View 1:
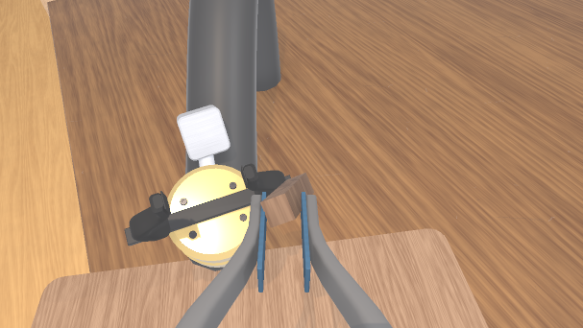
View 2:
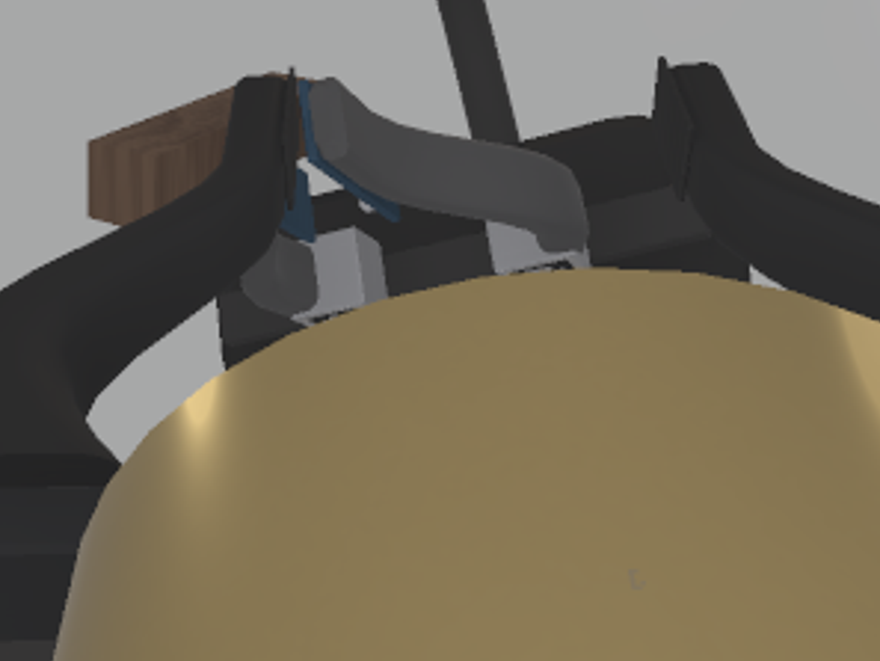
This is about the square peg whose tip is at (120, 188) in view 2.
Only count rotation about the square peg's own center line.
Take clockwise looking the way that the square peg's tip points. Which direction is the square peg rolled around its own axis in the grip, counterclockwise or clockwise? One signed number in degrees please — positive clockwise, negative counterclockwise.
-23
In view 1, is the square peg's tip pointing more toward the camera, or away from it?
away
